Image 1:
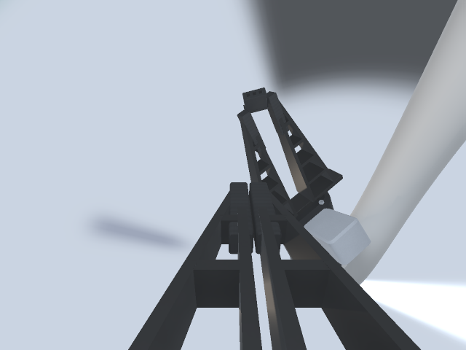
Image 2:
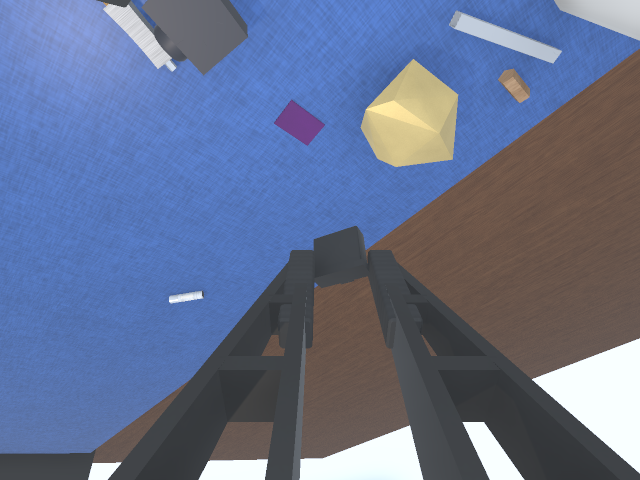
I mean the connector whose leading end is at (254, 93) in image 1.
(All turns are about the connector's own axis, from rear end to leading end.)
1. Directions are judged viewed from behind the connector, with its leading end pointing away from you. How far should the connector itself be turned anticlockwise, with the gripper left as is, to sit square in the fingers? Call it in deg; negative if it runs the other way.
-27

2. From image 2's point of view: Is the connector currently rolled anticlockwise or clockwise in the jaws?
anticlockwise
